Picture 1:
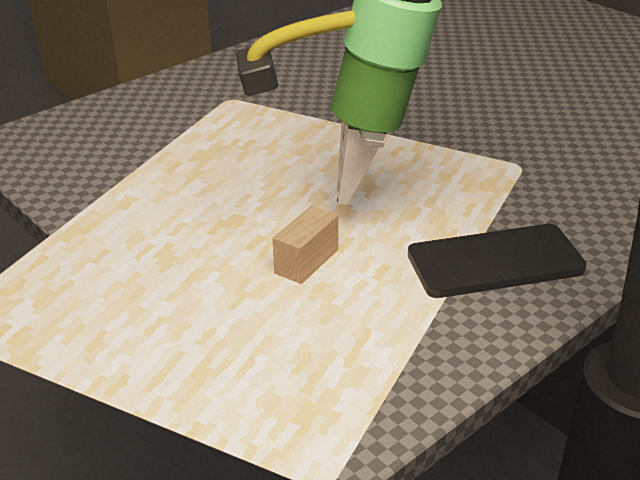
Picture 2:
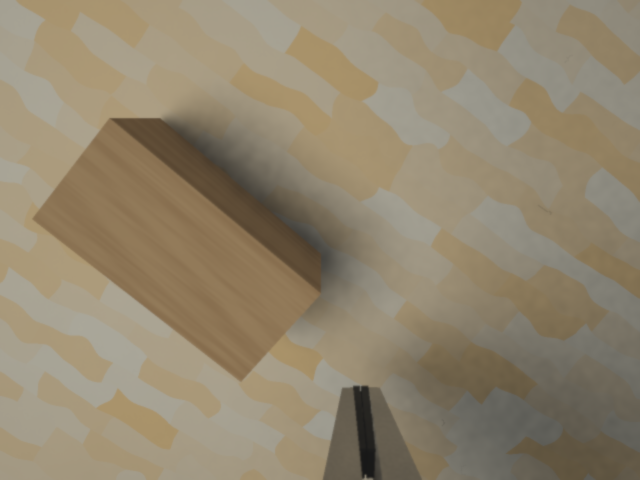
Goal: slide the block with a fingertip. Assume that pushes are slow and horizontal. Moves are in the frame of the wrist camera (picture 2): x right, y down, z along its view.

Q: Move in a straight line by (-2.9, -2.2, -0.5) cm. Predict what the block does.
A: It slides along with almost no turn.

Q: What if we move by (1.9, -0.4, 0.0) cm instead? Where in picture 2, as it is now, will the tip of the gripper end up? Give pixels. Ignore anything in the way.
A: (432, 383)

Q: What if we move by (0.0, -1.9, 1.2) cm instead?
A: (357, 319)
